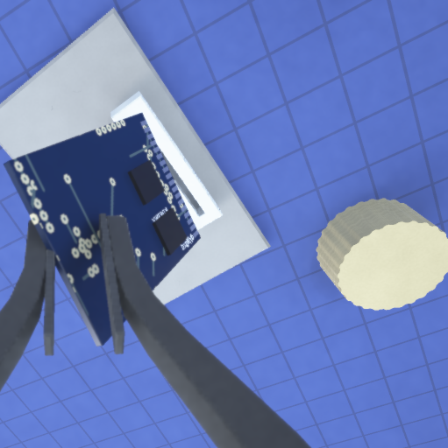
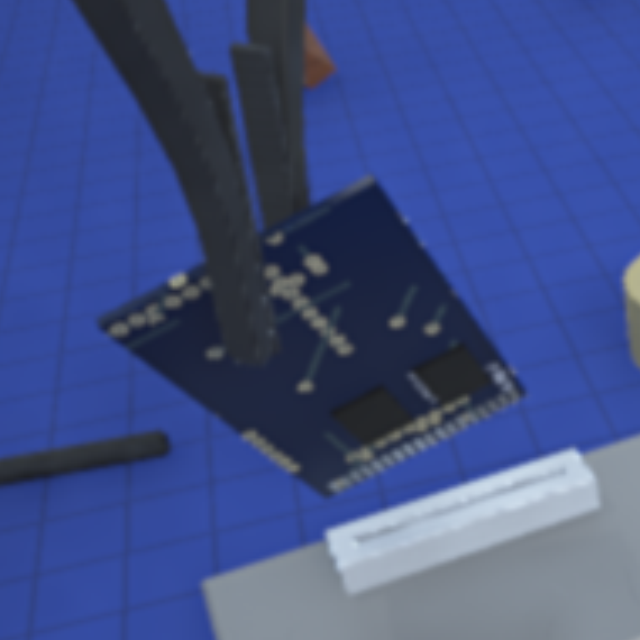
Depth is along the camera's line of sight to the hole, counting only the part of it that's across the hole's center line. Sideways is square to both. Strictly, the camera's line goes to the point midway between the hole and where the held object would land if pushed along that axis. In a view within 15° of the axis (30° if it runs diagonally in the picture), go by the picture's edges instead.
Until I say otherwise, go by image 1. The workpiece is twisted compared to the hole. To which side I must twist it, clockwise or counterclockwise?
Counterclockwise
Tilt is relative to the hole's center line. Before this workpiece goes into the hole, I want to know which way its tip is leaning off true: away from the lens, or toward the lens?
Away from the lens
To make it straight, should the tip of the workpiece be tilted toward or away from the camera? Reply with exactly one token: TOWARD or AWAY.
TOWARD
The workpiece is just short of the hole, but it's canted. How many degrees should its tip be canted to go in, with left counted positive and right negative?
+25°
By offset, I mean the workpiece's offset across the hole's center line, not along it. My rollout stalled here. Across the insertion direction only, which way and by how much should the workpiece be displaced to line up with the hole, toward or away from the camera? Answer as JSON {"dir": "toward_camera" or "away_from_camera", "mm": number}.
{"dir": "away_from_camera", "mm": 4}
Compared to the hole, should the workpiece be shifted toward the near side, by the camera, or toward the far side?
Toward the far side, 4 mm.
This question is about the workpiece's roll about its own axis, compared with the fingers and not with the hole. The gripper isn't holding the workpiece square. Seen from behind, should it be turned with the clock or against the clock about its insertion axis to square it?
It should be turned with the clock.
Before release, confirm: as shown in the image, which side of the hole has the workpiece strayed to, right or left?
Left
